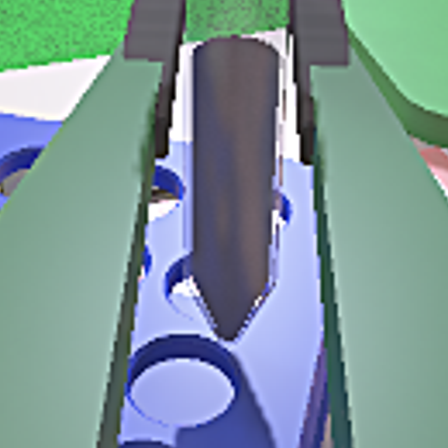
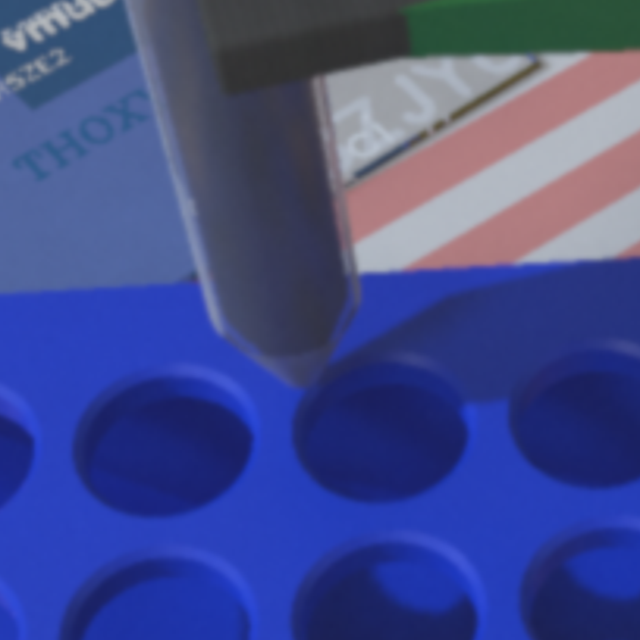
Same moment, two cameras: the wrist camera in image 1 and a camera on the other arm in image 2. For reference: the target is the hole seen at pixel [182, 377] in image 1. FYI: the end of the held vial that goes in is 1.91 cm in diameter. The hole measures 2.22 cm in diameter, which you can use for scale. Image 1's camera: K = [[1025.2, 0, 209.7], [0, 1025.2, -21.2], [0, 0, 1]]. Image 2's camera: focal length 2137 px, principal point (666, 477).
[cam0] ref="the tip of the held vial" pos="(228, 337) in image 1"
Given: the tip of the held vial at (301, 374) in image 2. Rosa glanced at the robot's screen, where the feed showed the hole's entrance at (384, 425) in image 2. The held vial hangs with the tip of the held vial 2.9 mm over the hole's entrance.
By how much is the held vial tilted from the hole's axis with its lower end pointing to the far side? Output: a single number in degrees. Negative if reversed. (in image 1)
0
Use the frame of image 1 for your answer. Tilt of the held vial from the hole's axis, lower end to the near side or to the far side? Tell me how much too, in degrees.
0°
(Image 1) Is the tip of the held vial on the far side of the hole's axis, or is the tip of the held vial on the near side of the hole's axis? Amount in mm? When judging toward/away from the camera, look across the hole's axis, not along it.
Far side, 8.5 mm
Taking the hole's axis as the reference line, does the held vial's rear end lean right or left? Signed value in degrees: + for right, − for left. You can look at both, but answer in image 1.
0
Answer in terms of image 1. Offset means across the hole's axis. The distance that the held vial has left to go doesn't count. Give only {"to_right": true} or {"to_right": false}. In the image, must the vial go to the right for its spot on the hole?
{"to_right": false}
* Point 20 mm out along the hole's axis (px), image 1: (182, 302)
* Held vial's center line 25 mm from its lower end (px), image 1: (230, 243)
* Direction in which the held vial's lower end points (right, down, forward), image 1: [-0.01, 0.90, 0.43]
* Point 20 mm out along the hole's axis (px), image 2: (369, 336)
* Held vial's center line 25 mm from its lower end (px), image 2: (276, 256)
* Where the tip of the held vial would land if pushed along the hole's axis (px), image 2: (304, 386)
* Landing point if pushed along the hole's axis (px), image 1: (228, 347)
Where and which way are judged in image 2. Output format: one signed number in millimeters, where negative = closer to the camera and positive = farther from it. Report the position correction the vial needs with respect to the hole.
-8.5
